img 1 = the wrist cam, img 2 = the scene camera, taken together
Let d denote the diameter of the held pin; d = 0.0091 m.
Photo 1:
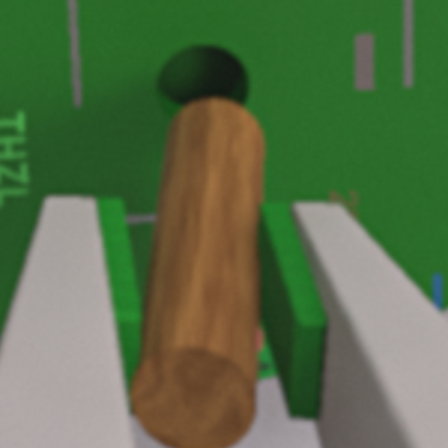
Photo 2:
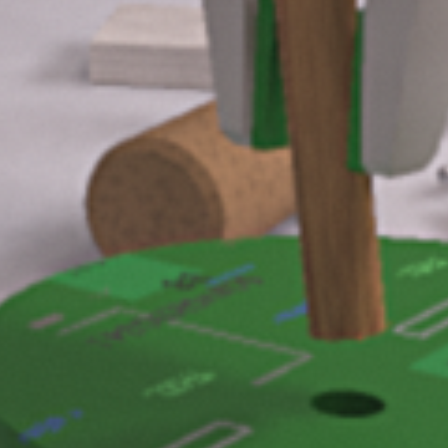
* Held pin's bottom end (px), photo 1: [215, 143]
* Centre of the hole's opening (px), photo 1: [202, 87]
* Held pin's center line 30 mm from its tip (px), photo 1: [199, 329]
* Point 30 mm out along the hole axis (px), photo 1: [247, 252]
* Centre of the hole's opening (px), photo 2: [347, 403]
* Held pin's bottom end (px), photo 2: [347, 331]
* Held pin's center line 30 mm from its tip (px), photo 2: [322, 68]
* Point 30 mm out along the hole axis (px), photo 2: [361, 155]
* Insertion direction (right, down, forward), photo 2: [-0.05, 0.89, 0.46]
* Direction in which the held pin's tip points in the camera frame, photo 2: [0.09, 0.92, 0.37]
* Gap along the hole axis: 9.5 mm
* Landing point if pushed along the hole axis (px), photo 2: [342, 406]
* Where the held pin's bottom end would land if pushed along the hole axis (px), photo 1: [202, 97]
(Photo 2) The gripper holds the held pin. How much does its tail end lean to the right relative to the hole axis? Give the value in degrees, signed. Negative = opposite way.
-8
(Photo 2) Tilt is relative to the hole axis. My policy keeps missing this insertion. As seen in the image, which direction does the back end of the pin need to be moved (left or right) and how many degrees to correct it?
Right, 8 degrees
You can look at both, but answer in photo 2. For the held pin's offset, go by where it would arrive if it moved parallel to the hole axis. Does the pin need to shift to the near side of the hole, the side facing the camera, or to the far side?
far
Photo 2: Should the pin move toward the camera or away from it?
away
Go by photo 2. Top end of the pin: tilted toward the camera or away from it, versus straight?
Away
